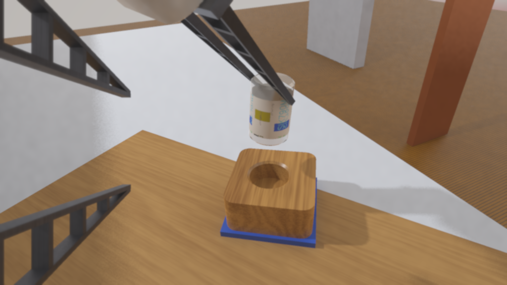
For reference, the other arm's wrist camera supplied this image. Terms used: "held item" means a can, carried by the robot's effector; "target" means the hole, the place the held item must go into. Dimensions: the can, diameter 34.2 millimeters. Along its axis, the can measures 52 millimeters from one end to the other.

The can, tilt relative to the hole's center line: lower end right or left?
Left
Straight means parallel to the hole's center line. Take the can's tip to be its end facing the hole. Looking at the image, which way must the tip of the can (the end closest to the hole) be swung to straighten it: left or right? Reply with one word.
right
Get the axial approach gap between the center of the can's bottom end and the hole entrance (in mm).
35.2 mm
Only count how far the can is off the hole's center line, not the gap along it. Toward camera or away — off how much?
8.2 mm away from the camera.
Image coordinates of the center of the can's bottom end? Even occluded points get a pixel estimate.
(268, 136)
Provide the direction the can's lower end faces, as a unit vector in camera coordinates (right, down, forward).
[-0.04, 0.84, 0.54]
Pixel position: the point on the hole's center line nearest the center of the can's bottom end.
(268, 141)
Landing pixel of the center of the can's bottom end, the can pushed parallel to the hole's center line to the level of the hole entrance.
(268, 168)
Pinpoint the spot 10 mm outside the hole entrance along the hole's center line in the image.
(269, 165)
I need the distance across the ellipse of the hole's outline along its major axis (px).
40 px
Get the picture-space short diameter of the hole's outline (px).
25 px
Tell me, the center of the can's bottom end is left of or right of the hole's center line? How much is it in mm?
Left, 0.2 mm
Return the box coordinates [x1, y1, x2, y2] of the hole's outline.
[249, 161, 289, 187]
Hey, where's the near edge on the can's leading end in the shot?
(268, 145)
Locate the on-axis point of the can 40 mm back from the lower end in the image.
(271, 93)
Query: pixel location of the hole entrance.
(269, 173)
